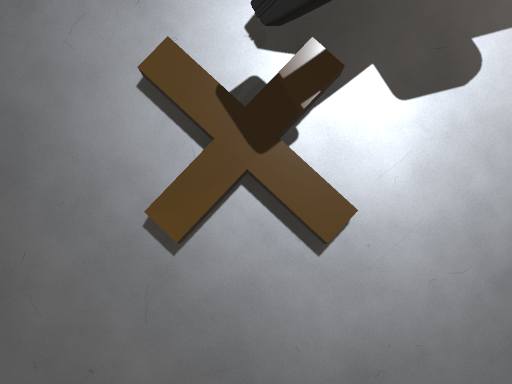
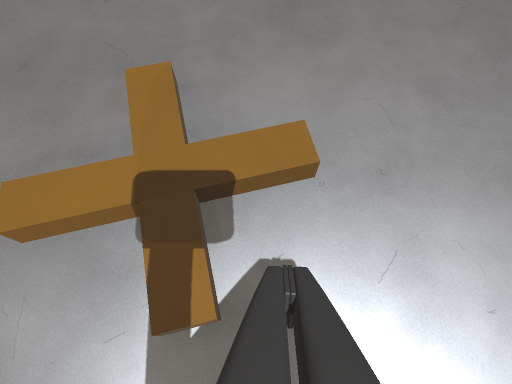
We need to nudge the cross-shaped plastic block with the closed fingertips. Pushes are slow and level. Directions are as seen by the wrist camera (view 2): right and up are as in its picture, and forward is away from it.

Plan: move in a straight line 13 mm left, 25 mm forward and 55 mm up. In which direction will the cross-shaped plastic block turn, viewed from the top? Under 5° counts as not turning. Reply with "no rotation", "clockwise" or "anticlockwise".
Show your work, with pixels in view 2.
The push goes from [286, 281] to [250, 140].
In view 2, it goes mostly up.
The center of mass is at [167, 179].
The push's line passes right of the center of mass.
Pushing up, right of the center of mass, turns it counterclockwise.
Answer: anticlockwise
